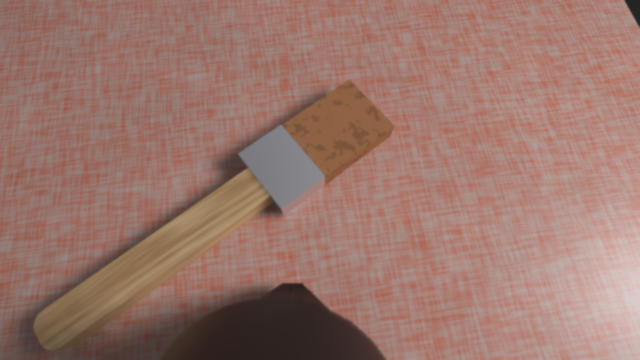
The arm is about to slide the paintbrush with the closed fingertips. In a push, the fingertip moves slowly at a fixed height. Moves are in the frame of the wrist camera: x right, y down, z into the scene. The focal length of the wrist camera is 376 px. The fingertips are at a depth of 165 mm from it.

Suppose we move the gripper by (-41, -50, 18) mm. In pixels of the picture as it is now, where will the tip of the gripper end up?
(211, 176)

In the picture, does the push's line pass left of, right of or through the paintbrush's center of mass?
Left of it

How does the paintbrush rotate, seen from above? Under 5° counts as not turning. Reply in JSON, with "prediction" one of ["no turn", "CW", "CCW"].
{"prediction": "CW"}

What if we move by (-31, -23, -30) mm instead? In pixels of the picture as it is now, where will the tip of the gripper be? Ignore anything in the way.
(199, 250)

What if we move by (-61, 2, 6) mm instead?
(159, 290)
